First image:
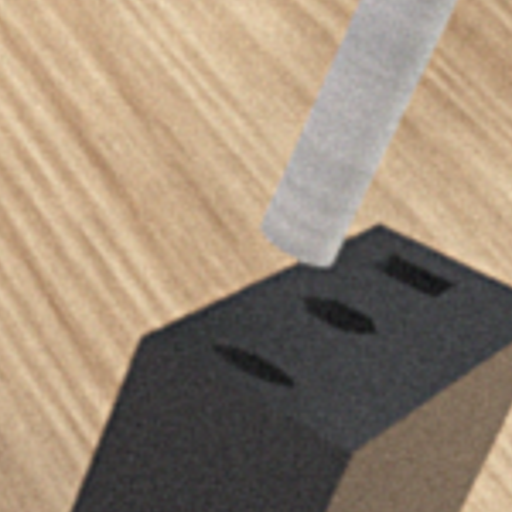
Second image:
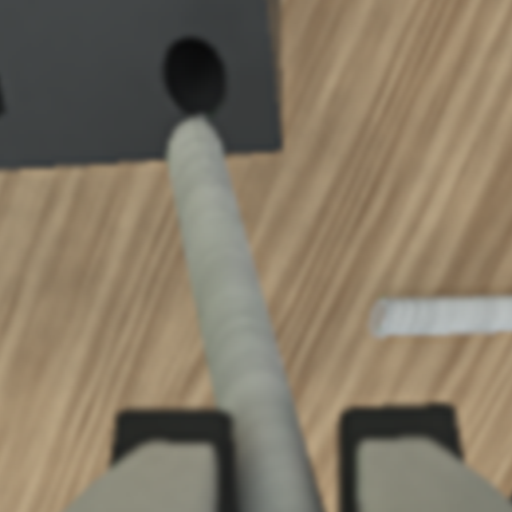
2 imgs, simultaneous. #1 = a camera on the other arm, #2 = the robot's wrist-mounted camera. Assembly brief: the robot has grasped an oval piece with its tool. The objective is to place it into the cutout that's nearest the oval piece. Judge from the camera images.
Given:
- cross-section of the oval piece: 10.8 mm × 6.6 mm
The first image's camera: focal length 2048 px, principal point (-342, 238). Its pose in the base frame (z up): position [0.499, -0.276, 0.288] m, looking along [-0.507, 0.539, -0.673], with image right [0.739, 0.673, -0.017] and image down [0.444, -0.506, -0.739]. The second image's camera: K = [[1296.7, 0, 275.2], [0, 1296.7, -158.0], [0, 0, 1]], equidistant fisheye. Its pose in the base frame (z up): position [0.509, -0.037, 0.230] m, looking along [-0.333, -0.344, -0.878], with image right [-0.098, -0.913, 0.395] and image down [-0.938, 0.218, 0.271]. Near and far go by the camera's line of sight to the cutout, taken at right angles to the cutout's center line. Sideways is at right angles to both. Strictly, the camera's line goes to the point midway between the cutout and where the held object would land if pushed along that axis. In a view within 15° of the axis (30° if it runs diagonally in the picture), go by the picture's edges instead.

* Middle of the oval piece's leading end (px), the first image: (295, 245)
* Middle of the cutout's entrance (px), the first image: (253, 362)
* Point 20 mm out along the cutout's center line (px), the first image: (309, 234)
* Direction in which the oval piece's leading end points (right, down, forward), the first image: [-0.19, 0.80, 0.57]
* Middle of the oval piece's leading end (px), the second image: (195, 159)
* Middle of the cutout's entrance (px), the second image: (194, 79)
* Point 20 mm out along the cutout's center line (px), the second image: (185, 163)
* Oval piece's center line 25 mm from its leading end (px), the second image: (221, 271)
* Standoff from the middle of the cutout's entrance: 18.0 mm
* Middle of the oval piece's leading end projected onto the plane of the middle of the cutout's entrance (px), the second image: (201, 84)
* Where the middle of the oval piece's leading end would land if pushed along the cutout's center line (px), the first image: (245, 361)
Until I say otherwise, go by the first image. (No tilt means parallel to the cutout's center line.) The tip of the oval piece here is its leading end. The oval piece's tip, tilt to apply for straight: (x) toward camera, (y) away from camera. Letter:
x
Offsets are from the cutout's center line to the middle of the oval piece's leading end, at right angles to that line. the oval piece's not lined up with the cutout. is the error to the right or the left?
to the left
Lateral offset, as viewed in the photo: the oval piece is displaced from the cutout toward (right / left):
Left
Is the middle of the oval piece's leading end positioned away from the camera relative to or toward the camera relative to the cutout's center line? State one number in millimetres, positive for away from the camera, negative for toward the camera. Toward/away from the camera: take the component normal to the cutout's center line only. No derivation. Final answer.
-0.6
